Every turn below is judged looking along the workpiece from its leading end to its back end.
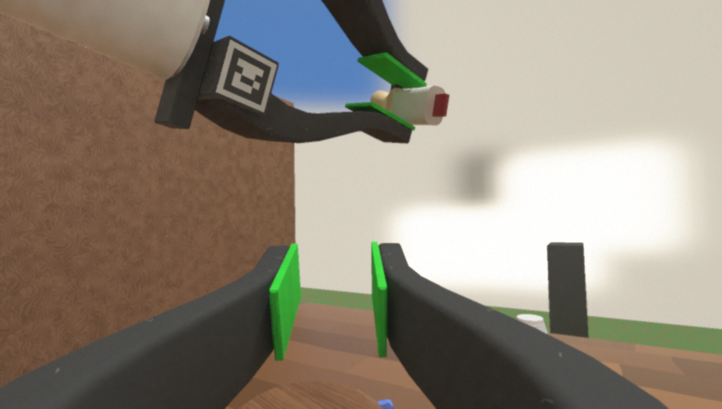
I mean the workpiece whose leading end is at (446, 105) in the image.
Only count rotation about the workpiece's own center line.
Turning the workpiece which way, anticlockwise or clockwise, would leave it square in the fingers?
Clockwise
